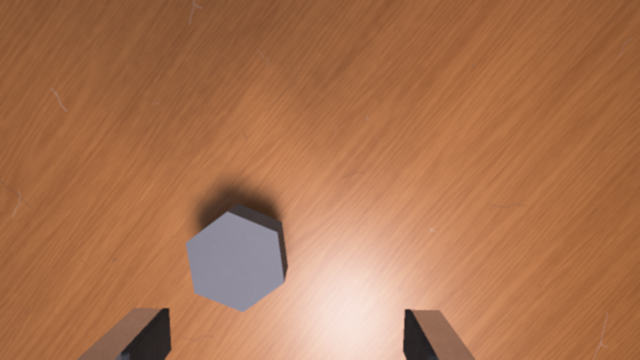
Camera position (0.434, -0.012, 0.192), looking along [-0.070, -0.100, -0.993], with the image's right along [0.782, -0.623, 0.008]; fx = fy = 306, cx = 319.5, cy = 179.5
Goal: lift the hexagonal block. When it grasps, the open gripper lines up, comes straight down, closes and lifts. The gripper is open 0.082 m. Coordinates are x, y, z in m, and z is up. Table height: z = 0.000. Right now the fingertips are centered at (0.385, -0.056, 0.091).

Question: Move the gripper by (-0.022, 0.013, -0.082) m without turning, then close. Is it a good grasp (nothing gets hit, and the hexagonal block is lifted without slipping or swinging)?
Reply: Yes.

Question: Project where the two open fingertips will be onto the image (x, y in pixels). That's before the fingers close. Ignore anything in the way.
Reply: (192, 254) and (325, 255)

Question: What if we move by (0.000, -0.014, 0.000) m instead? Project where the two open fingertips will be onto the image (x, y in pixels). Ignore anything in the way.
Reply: (197, 357) and (426, 358)
